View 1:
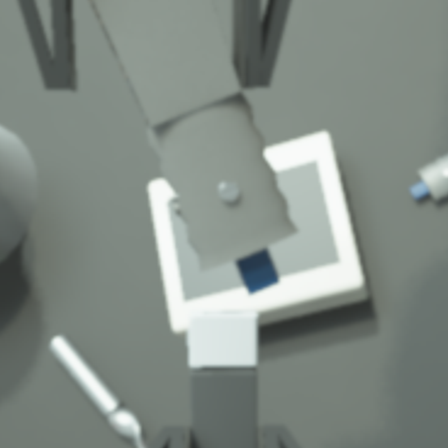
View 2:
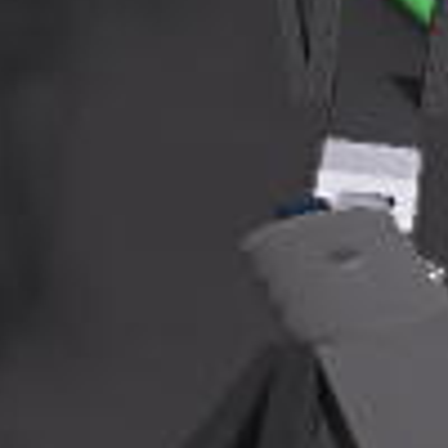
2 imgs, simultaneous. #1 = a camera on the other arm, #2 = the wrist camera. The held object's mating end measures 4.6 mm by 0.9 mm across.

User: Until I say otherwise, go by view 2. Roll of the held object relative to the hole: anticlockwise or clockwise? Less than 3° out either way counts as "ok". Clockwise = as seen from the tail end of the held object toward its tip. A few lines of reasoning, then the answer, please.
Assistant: Across its tip, its midline runs from (274, 210) to (326, 200)
Matched to the hole, that would run from (274, 206) to (326, 203)
So it's rolled about 8° anticlockwise
Answer: Anticlockwise
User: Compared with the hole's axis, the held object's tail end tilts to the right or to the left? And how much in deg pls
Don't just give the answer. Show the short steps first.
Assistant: Tip at (300, 205)
30 mm back along its center line: (424, 408)
If it were straight, that would be at (263, 409)
The difference has a component of 160.0 px to the right
At about 14.96 px/mm, that's 160.0 / 14.96 = 10.7 mm
Its tail end leans asin(10.7 / 30) = 21° that way, so its tip points to the left
Answer: 21° right
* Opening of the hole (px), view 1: (222, 313)
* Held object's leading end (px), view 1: (265, 289)
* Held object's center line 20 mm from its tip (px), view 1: (205, 138)
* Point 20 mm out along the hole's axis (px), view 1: (220, 151)
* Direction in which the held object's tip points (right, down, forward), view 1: [0.37, 0.91, 0.18]
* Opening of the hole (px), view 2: (365, 200)
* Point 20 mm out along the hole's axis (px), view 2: (352, 322)
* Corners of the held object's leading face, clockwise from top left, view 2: (274, 205), (326, 195), (326, 205), (274, 215)
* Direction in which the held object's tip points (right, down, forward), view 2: [-0.31, -0.43, 0.85]
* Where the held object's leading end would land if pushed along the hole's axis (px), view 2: (303, 189)
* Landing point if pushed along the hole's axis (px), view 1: (265, 313)
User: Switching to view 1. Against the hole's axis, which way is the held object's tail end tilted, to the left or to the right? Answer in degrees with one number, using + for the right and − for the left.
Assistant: -21
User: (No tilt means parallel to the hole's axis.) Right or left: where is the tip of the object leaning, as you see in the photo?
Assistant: right
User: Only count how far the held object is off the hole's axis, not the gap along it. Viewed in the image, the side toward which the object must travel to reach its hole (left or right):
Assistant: Left
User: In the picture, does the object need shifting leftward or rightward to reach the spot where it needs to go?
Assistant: It needs shifting leftward.
